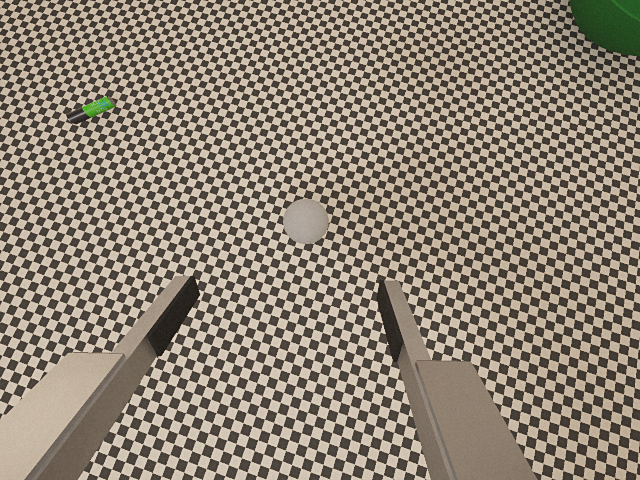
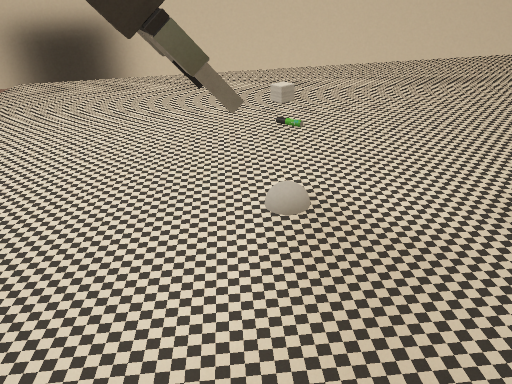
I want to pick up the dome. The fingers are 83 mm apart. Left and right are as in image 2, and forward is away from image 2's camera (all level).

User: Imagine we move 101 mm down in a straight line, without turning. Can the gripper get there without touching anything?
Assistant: Yes.
